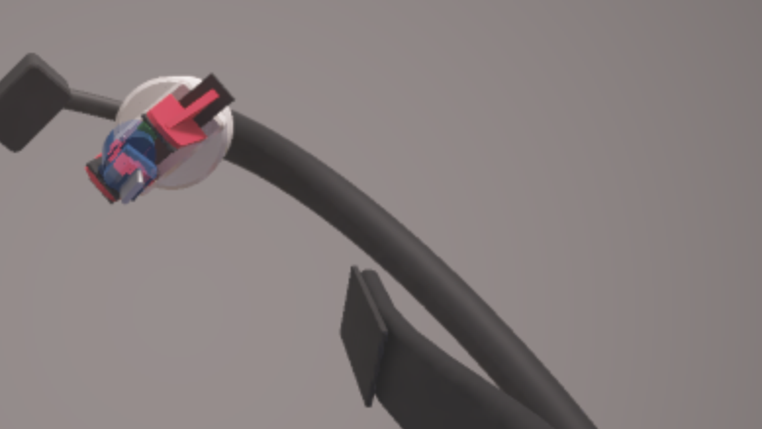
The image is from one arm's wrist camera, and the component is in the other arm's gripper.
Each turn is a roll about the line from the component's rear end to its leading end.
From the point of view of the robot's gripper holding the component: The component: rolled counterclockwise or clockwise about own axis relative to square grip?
Clockwise
